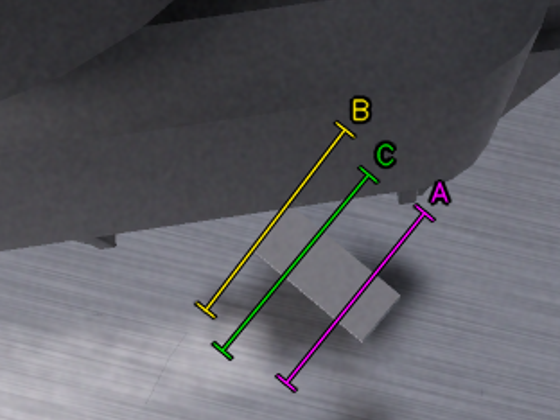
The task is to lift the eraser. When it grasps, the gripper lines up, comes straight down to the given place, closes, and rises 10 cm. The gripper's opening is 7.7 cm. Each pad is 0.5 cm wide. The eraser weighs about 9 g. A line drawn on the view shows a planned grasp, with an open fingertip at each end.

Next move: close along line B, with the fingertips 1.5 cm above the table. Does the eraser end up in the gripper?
No
